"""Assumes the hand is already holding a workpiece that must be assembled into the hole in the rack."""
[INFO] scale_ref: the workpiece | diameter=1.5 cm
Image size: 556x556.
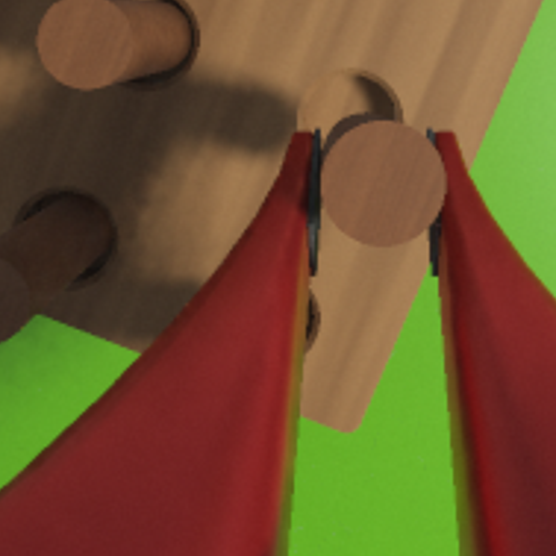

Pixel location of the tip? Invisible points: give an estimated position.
(364, 155)
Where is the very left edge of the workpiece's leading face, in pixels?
(322, 155)
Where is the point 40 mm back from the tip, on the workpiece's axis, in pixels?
(379, 177)
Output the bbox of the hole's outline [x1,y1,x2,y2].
[303, 74, 397, 168]
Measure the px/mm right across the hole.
4.9
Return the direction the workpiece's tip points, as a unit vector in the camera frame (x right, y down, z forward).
[-0.06, 0.01, 1.00]
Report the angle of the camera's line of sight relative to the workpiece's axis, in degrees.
5.0°
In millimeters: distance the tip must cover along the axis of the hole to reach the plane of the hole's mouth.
Unclear from nearly end-on: about 10 to 28 mm. A side view would settle it.
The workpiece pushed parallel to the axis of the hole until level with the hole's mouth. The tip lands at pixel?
(362, 135)
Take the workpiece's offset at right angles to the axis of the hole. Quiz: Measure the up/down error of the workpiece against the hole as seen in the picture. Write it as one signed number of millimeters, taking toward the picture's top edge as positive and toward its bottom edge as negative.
-2.8 mm
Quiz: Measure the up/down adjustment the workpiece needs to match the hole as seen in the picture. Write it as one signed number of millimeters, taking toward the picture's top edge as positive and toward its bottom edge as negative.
+2.8 mm
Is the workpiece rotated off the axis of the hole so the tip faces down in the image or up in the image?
Down
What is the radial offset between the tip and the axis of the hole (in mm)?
3.8 mm
